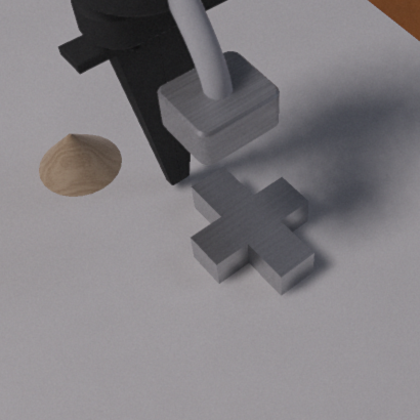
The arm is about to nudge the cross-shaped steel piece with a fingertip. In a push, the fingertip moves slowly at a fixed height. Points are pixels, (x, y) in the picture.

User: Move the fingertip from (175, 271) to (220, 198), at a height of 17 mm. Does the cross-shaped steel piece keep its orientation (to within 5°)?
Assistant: No.

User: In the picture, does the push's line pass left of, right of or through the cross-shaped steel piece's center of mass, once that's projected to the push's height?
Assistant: Left of it

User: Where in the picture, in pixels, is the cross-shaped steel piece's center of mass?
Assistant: (251, 228)

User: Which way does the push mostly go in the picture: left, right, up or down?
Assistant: up
